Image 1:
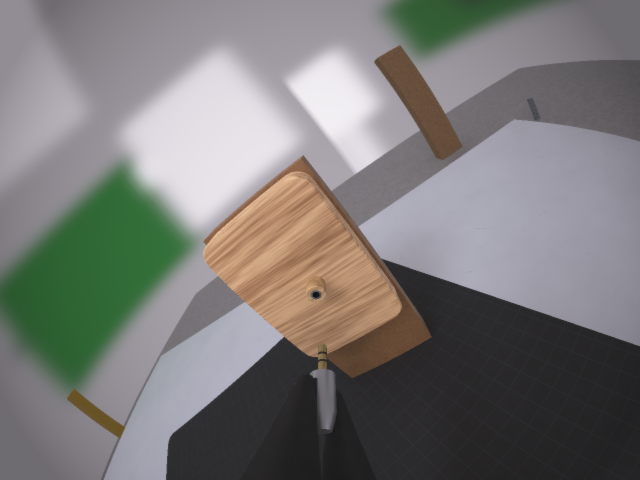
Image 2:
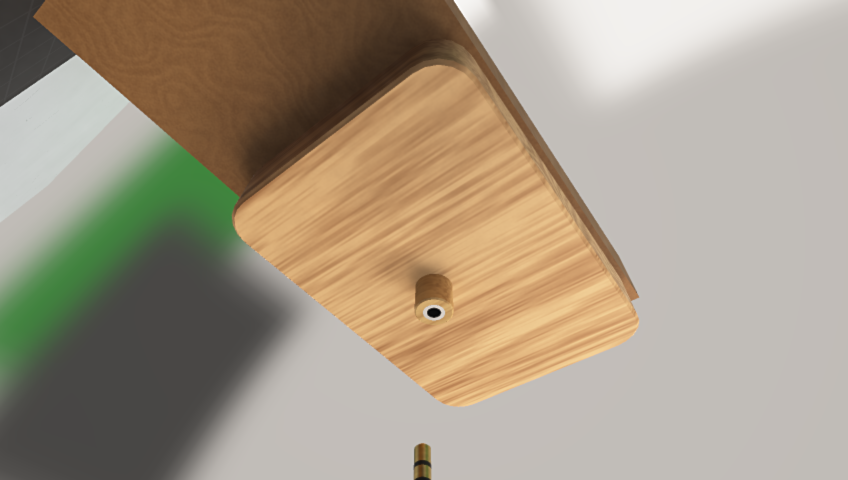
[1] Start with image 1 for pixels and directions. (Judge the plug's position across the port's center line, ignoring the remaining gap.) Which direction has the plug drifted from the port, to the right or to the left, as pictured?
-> It has drifted to the right.
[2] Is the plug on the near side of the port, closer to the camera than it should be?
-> Yes
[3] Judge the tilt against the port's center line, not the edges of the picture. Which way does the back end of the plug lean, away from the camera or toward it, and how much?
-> Away from the camera, 6.4 degrees.
